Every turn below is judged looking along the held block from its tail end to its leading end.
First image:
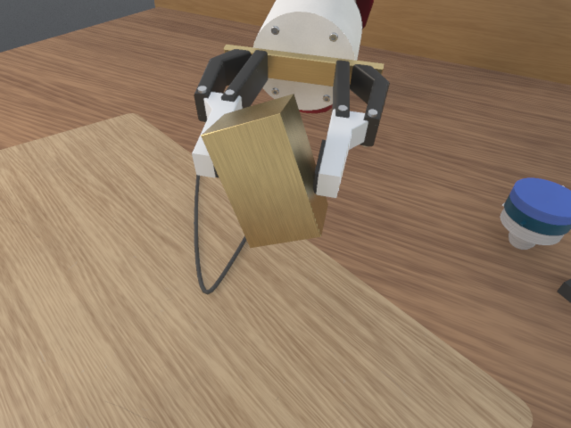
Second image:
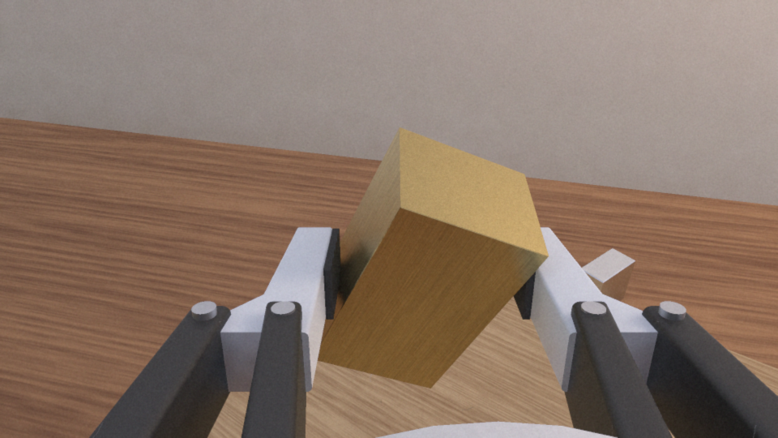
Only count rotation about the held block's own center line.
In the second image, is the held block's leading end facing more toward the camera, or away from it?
Away
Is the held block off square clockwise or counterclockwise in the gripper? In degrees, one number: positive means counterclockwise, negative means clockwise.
-23
